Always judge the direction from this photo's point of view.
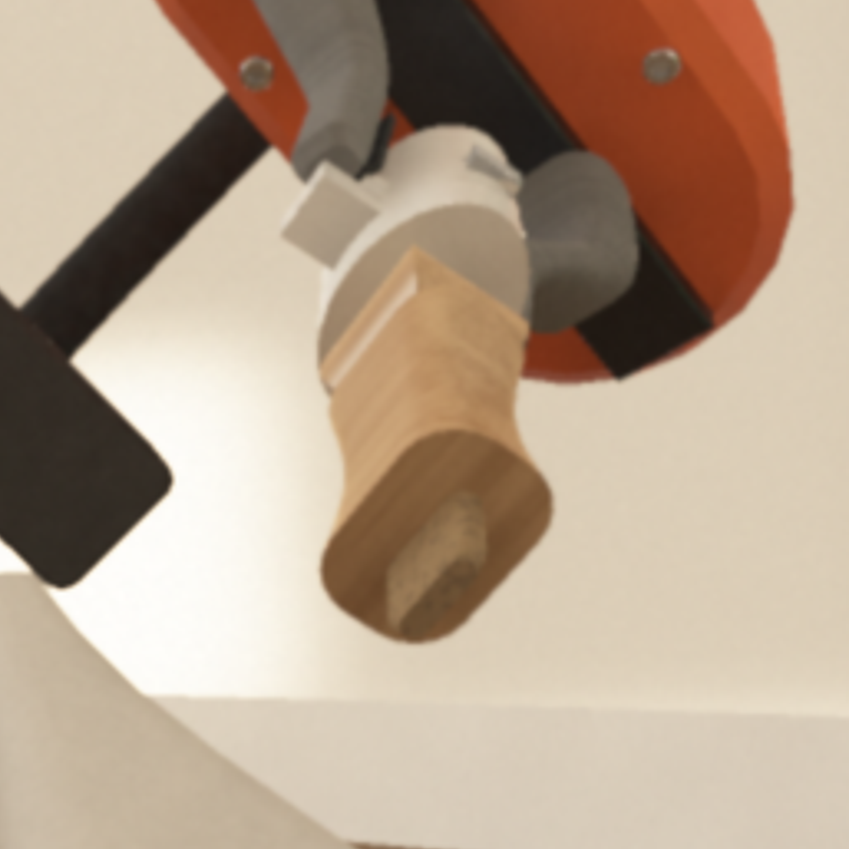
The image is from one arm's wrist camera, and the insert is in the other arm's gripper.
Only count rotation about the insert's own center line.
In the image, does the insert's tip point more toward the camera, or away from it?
toward

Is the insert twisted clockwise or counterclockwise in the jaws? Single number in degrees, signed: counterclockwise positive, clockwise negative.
16
